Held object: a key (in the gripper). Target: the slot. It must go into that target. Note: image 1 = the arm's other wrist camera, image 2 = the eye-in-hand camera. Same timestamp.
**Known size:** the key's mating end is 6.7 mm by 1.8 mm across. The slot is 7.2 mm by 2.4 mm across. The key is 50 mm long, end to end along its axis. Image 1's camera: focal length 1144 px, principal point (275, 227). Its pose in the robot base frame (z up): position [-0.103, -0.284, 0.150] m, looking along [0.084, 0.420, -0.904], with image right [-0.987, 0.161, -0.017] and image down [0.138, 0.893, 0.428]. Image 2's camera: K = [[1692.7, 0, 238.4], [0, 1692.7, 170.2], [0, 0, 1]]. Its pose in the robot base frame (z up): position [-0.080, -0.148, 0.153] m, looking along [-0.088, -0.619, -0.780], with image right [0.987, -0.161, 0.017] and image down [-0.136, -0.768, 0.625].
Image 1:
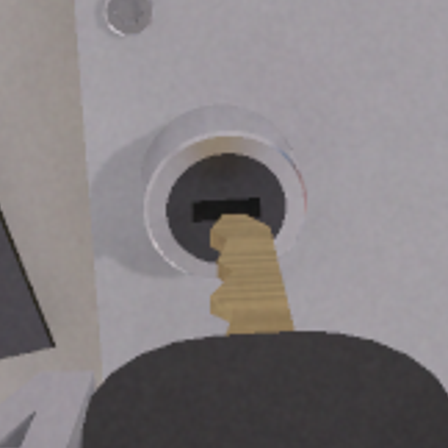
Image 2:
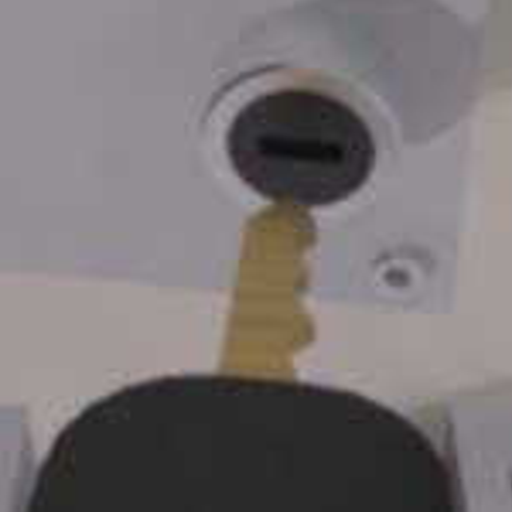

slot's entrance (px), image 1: (226, 209)
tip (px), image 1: (233, 222)
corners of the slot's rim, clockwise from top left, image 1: (191, 201), (260, 197), (260, 218), (192, 222)
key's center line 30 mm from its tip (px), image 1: (266, 406)
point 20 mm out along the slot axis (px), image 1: (249, 302)
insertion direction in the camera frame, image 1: [-0.14, -0.42, 0.89]
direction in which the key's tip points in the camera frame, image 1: [-0.12, -0.47, 0.87]
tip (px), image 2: (290, 209)
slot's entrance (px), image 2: (300, 149)
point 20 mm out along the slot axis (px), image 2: (270, 311)
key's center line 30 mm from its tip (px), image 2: (249, 473)
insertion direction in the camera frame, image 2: [0.14, -0.62, 0.77]
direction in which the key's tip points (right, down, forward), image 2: [0.12, -0.58, 0.81]
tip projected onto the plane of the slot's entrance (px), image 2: (299, 162)
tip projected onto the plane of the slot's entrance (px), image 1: (227, 197)
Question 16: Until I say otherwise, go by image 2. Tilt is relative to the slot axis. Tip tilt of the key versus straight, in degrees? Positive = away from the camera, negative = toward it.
+3.1°
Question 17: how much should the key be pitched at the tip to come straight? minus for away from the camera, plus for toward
+3.1°
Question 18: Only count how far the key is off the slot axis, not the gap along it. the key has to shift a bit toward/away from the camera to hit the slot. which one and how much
toward, 1.4 mm
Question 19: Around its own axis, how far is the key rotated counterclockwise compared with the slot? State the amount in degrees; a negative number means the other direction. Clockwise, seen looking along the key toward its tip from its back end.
-0.3
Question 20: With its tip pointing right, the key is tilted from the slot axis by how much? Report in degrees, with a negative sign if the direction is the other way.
-0.9
